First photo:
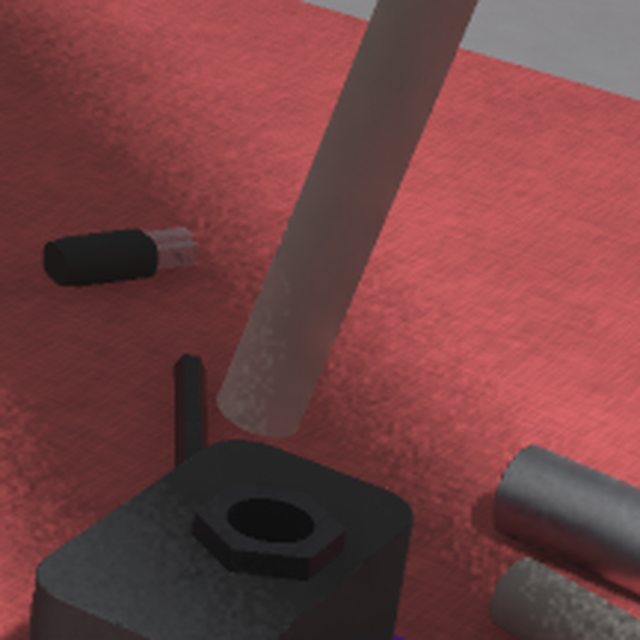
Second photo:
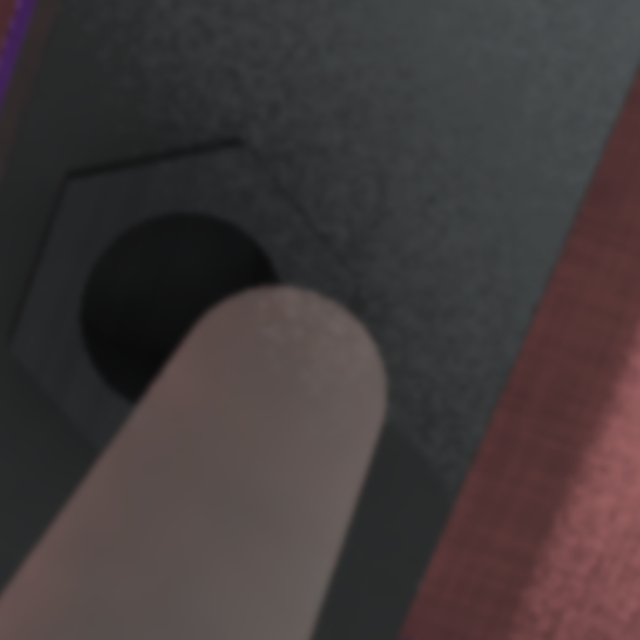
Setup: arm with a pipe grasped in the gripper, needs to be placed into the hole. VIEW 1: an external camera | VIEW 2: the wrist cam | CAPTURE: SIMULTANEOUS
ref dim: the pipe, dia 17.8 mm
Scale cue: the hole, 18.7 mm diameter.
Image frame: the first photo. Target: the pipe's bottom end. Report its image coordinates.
(257, 412)

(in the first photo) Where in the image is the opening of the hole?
(270, 520)

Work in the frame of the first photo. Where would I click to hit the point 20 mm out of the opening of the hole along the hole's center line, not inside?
(283, 436)

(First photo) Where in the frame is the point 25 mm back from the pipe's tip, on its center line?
(298, 313)

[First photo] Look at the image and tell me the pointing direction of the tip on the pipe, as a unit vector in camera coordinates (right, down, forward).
[-0.31, 0.85, 0.43]

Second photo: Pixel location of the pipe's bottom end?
(278, 393)

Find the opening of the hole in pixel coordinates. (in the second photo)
(182, 315)

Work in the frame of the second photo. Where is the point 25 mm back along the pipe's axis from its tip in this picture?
(242, 464)

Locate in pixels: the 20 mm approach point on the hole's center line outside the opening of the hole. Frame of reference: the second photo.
(200, 364)

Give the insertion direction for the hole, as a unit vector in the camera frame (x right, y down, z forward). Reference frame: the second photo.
[0.01, -0.36, 0.93]

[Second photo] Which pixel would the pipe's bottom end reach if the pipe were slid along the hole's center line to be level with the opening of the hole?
(250, 334)

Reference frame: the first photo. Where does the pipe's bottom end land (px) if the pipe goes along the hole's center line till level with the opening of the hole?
(243, 510)

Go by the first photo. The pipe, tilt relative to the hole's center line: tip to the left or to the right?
left

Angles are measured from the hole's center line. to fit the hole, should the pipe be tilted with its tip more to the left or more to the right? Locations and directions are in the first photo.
right

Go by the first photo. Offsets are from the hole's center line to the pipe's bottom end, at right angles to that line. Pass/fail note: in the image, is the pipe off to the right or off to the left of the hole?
Off to the left

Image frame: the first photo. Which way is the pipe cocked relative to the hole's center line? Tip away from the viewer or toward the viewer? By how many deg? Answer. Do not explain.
2 degrees away

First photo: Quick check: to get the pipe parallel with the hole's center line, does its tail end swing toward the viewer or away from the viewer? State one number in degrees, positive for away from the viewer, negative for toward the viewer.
2

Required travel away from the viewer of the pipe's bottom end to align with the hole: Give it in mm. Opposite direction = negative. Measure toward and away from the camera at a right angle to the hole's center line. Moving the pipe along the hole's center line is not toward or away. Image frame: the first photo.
-2.4

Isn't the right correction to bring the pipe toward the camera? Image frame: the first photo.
Yes
